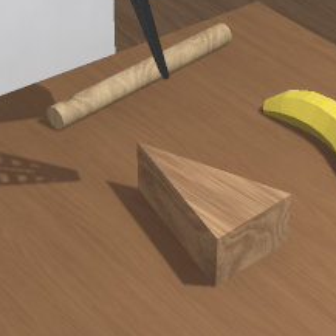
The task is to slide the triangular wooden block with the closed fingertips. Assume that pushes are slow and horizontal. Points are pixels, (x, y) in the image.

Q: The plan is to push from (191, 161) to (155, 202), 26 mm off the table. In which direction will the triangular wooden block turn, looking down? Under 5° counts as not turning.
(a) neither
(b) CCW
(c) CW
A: b
